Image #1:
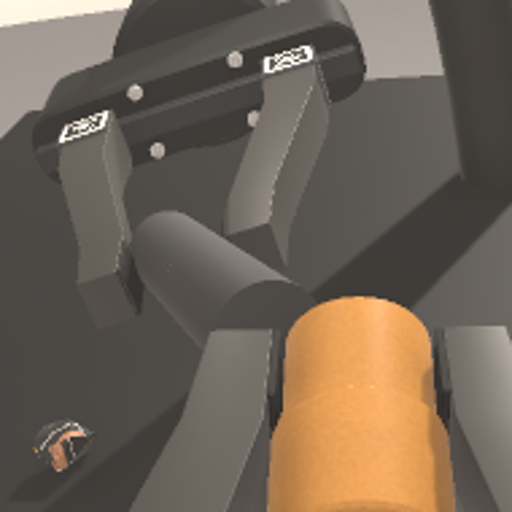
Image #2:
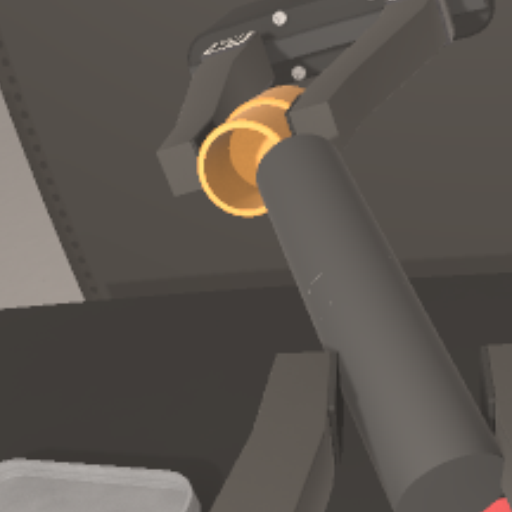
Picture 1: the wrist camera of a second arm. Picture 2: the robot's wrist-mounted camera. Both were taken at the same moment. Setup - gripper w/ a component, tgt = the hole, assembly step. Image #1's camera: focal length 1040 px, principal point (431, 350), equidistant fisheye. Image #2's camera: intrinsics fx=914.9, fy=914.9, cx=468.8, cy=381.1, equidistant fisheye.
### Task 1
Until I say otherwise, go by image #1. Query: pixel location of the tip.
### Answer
(270, 337)
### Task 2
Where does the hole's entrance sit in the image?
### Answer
(358, 349)
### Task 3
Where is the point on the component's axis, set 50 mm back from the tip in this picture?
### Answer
(203, 281)
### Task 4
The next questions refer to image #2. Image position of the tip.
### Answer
(298, 171)
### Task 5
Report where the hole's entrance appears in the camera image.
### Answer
(243, 169)
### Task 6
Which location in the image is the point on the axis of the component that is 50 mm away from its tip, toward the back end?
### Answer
(369, 321)
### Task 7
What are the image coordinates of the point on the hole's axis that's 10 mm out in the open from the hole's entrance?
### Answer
(230, 180)
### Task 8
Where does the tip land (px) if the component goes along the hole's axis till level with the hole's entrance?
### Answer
(305, 165)
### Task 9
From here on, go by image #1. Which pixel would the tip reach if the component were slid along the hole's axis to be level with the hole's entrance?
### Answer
(268, 362)
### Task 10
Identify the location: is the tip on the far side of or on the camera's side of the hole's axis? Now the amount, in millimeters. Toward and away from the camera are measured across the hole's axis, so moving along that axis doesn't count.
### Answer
far side, 4 mm
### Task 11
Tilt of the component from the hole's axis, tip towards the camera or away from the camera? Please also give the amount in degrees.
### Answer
towards, 30.4 degrees
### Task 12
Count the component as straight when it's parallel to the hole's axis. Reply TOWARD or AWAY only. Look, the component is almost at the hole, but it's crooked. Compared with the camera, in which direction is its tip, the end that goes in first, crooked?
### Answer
TOWARD
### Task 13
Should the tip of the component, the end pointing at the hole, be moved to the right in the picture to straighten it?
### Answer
No
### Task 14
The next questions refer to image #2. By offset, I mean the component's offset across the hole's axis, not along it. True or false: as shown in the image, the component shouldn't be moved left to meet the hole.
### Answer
False
